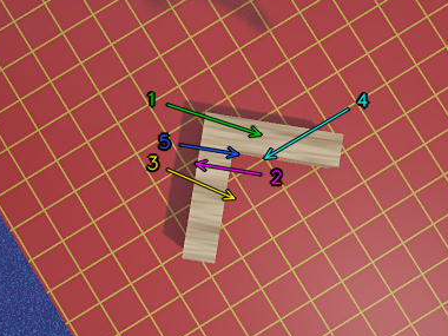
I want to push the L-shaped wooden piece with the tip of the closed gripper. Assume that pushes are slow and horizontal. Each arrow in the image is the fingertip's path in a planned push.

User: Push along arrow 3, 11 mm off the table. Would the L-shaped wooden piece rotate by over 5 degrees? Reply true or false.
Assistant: true
